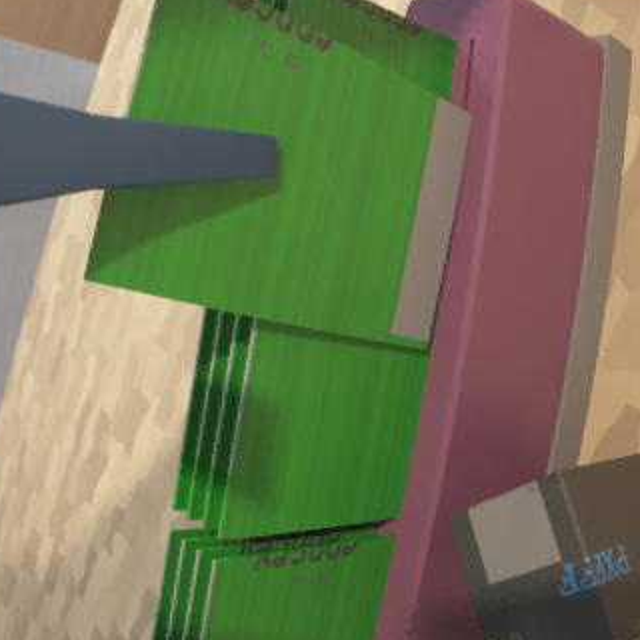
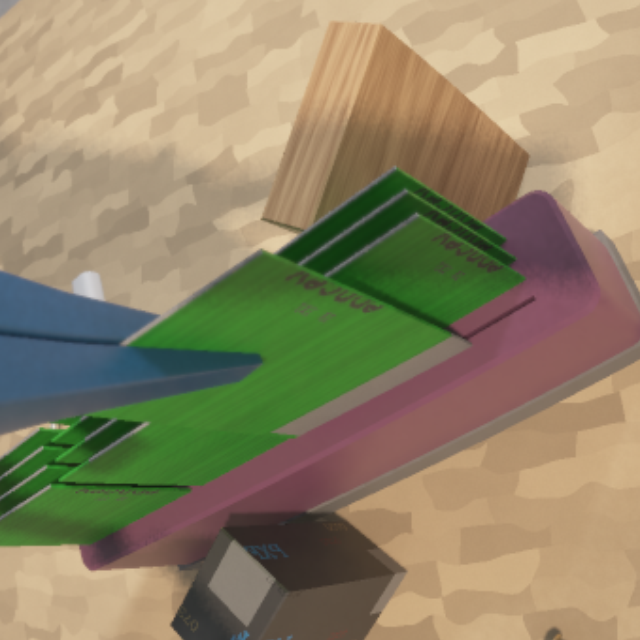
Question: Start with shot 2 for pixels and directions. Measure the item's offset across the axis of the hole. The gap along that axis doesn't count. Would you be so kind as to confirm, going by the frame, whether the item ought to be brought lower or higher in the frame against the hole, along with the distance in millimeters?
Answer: Higher, 13 mm
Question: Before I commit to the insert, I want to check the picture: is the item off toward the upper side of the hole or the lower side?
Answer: It's off toward the lower side in the picture.
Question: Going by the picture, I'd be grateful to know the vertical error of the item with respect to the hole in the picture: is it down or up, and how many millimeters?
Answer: Down, 13 mm
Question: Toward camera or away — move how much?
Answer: 13 mm toward the camera.
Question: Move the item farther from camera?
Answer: No
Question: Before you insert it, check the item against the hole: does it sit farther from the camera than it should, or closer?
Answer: Farther
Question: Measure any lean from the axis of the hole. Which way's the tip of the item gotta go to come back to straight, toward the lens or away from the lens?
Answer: Toward
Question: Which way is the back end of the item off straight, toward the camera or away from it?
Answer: Toward the camera, by 4.6°.
